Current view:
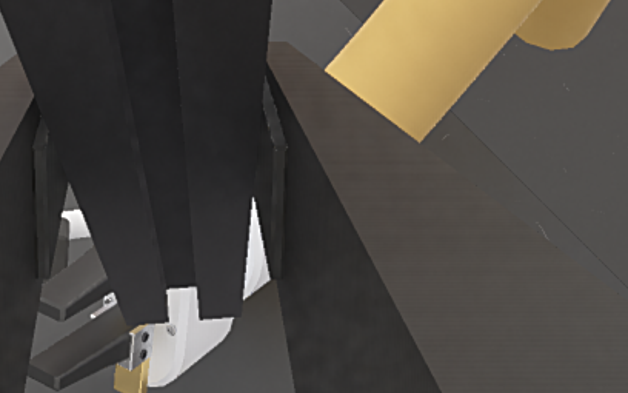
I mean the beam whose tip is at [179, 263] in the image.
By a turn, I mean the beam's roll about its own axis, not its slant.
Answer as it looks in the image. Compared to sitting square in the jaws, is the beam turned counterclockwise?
Yes

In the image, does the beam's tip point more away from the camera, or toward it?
Away

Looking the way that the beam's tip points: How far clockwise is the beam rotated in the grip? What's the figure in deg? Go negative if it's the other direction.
-4

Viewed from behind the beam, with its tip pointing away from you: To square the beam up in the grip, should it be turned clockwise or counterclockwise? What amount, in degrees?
Clockwise, 4 degrees
